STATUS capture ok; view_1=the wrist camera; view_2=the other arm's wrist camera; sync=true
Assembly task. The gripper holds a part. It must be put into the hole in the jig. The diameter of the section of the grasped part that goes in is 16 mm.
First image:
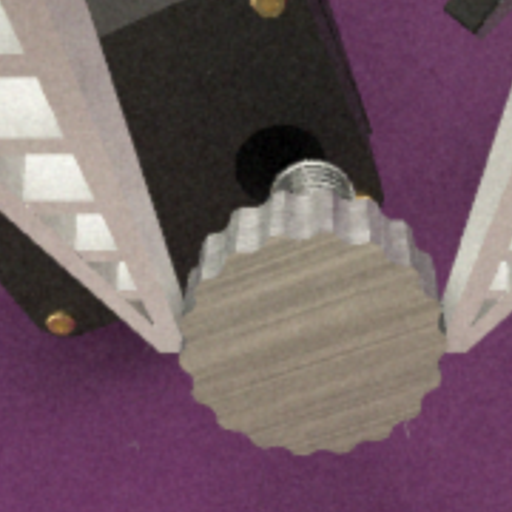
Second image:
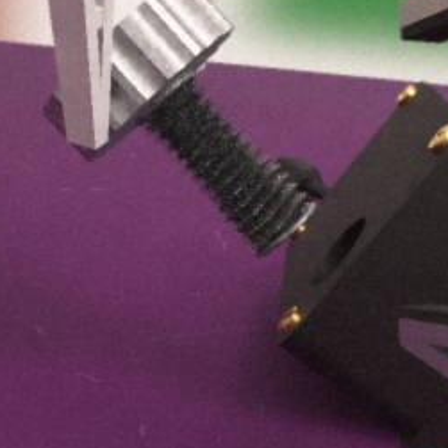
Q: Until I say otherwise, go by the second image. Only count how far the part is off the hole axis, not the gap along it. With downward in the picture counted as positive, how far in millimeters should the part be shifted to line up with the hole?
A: -3 mm

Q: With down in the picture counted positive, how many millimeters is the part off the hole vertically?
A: 3 mm

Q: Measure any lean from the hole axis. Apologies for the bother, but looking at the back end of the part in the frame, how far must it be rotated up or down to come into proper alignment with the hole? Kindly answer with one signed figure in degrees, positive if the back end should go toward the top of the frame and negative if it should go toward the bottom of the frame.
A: -11°

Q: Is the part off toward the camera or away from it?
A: toward

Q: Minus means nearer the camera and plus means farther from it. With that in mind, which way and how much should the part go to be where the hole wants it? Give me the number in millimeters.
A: +4 mm

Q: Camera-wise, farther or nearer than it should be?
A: Nearer
